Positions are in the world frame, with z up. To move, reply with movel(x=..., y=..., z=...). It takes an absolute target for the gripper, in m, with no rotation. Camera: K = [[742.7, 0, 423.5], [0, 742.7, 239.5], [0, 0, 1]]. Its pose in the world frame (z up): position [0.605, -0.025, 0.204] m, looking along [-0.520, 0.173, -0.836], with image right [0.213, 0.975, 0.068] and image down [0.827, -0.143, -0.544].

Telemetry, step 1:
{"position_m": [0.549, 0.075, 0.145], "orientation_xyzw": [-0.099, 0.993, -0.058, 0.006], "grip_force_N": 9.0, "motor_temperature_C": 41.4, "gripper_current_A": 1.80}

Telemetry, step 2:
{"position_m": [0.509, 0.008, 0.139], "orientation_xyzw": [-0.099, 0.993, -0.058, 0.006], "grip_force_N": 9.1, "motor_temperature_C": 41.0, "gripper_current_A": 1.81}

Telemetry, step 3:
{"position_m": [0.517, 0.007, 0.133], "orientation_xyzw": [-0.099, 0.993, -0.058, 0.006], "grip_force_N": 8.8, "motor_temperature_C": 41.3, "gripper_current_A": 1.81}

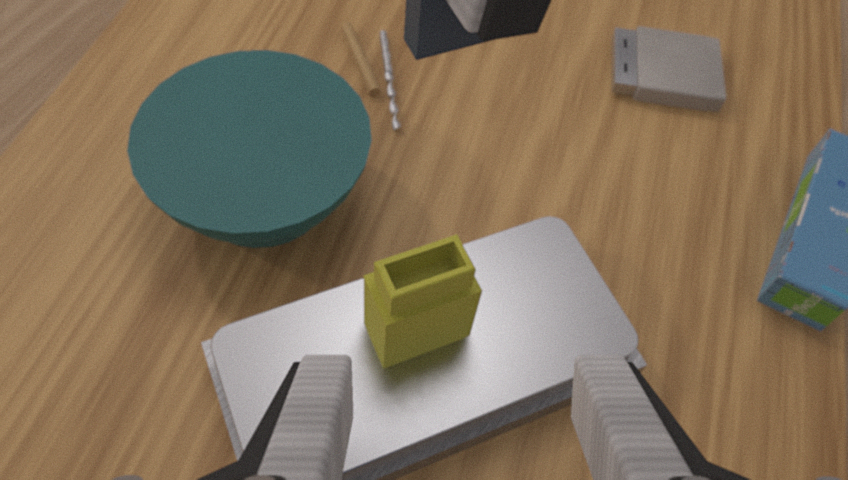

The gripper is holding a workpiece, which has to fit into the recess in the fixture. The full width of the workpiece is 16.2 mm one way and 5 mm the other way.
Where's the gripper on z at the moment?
0.133
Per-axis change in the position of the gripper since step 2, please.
[0.008, -0.001, -0.006]
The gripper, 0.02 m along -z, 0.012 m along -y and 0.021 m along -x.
movel(x=0.496, y=-0.005, z=0.113)
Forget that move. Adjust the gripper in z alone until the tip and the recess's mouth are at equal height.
movel(x=0.517, y=0.007, z=0.063)
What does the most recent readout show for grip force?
8.8 N
